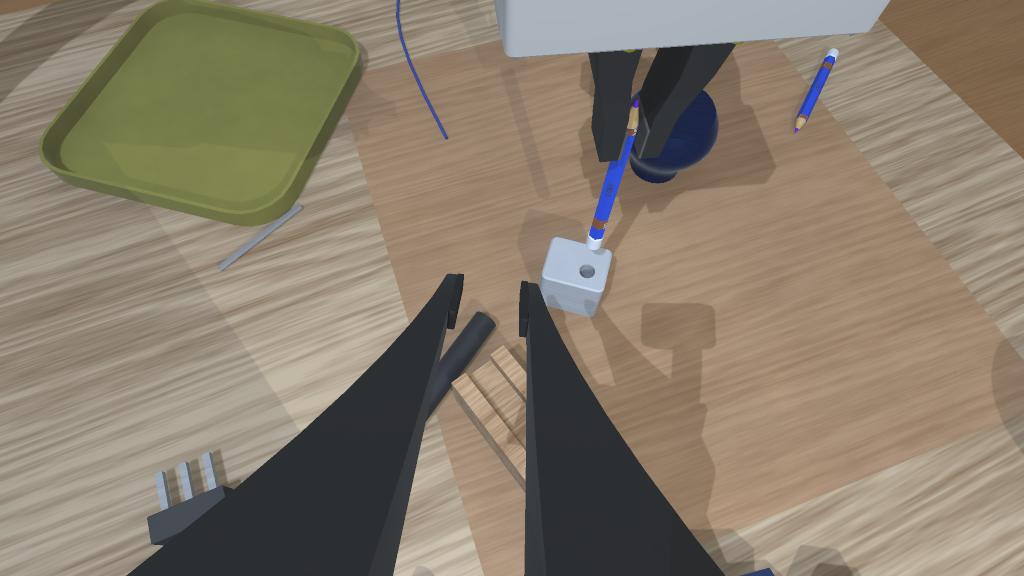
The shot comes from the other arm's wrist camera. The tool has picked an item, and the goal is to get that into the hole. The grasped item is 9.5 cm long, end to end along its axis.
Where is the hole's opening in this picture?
(587, 271)
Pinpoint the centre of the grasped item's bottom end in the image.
(592, 245)
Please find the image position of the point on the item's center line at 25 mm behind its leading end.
(602, 214)
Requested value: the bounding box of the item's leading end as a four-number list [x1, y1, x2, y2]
[587, 240, 598, 249]
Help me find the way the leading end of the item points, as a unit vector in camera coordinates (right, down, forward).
[-0.06, 0.54, 0.84]
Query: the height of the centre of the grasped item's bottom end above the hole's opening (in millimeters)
23.0
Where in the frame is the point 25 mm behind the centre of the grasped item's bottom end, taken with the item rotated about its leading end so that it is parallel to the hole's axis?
(600, 219)
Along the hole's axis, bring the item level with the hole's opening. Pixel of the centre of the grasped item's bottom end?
(586, 265)
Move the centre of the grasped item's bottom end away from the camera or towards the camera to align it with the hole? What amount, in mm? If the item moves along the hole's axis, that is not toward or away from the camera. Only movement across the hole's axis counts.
3.5 mm towards
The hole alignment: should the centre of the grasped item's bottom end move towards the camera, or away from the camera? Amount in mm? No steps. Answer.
3.5 mm towards
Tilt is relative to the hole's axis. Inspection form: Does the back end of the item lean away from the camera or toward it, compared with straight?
The back end leans 7° away from the camera.
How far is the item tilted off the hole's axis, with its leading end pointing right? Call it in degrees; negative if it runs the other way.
-1
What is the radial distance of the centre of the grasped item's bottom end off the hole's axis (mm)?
3.6
